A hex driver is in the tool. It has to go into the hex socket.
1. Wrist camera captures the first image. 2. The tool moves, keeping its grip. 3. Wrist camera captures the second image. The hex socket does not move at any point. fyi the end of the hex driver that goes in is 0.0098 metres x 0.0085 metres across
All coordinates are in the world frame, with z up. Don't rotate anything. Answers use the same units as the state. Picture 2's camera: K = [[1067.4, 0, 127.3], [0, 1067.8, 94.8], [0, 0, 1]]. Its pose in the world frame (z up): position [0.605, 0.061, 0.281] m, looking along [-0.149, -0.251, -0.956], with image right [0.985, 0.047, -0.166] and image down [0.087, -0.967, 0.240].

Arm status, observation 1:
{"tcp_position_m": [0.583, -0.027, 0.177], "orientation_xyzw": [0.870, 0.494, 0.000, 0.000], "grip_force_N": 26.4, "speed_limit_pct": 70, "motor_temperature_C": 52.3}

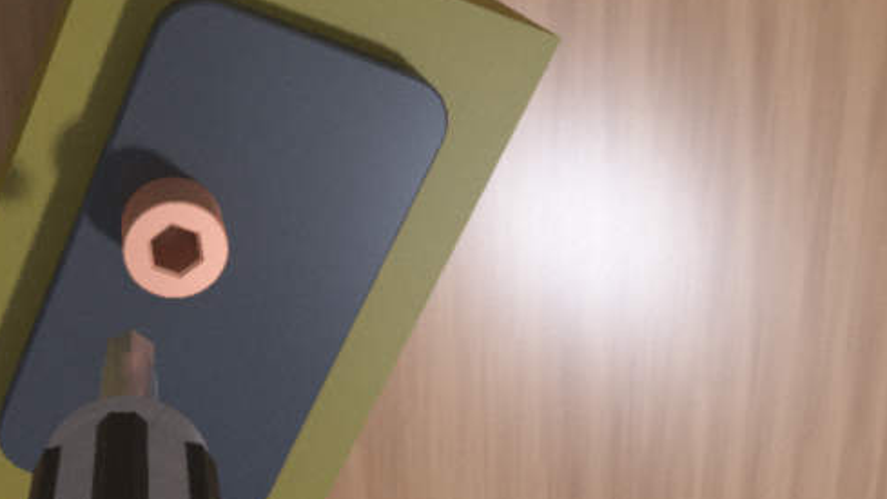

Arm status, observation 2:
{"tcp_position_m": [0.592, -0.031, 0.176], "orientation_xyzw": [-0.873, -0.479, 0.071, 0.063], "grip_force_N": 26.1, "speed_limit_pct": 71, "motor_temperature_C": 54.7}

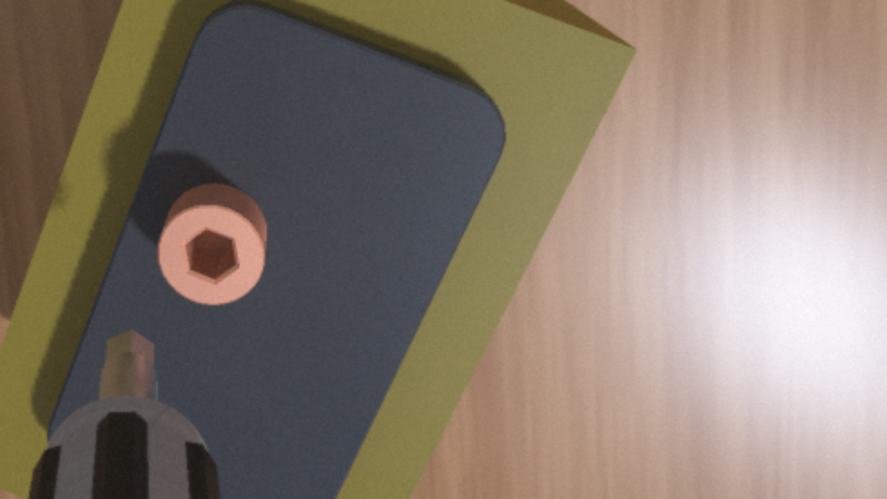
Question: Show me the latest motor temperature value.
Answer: 54.7 C
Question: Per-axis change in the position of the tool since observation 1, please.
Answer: [0.009, -0.004, -0.001]
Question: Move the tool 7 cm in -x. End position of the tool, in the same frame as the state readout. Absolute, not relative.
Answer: [0.522, -0.031, 0.176]
